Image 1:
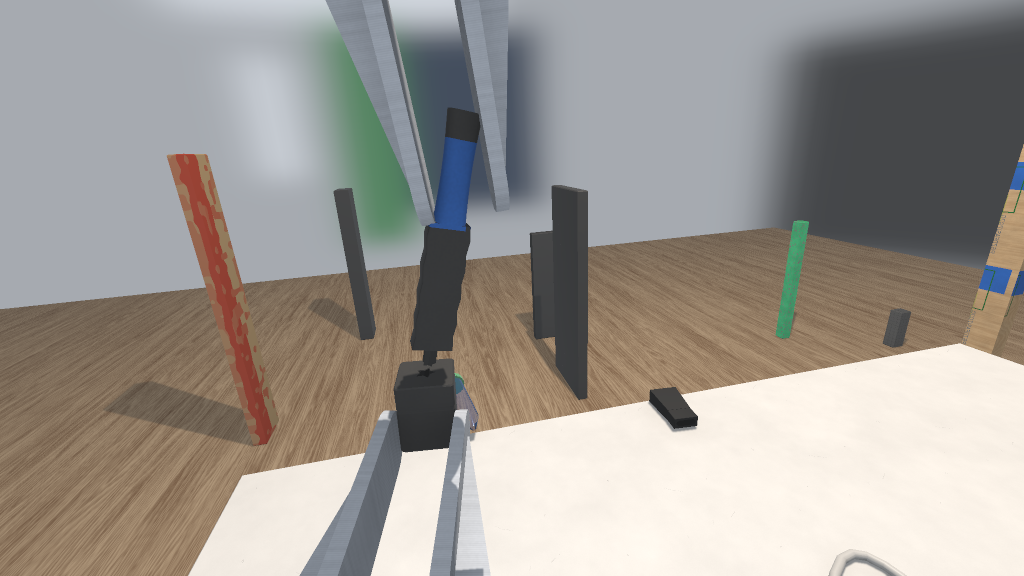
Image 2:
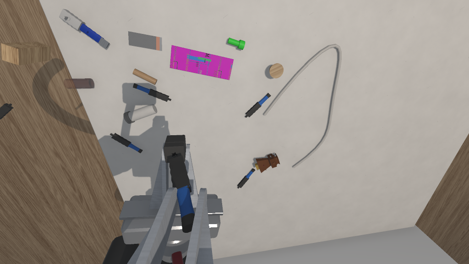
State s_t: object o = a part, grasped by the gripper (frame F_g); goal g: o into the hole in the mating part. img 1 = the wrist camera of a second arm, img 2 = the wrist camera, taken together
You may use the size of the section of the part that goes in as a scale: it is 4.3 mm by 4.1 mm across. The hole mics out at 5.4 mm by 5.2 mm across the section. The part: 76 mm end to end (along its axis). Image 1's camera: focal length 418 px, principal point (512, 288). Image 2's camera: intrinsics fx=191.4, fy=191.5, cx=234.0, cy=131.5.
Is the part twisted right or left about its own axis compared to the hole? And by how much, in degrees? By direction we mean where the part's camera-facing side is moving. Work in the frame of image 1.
Can't tell exactly from this view: probably between 10° left and 24° right. I'd look again from closer, or from another side.
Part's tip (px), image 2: (175, 156)
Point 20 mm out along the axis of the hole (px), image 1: (420, 314)
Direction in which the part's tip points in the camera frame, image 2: [-0.37, -0.46, 0.81]
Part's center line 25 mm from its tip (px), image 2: (179, 173)
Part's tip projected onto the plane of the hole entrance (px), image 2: (175, 154)
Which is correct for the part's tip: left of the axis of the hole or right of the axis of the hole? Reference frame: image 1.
Right
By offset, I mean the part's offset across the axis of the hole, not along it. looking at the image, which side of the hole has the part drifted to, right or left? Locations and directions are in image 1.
right
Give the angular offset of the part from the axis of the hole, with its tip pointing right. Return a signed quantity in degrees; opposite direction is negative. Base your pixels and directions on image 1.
-12
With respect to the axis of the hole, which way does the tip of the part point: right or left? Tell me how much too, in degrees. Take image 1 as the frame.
12° left
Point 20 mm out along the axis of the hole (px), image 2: (172, 168)
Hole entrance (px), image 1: (425, 372)
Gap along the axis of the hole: 3.1 mm
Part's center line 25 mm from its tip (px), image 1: (439, 290)
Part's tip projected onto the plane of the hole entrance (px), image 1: (429, 371)
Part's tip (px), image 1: (428, 363)
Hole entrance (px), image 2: (174, 154)
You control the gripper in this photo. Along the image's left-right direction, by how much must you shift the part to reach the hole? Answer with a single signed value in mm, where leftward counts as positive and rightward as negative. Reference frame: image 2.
+1.2 mm
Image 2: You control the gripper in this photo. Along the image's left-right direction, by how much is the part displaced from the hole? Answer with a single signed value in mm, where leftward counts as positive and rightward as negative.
-1.2 mm
